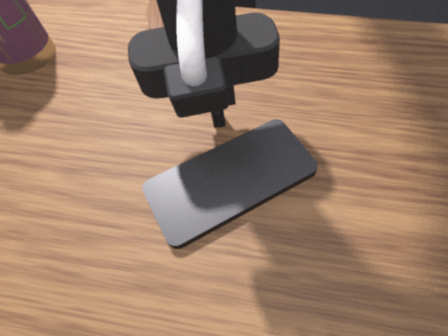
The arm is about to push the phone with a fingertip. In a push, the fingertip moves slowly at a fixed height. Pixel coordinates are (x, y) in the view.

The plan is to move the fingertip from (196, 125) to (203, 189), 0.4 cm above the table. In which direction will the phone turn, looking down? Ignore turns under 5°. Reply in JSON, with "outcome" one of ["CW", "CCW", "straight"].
{"outcome": "CCW"}
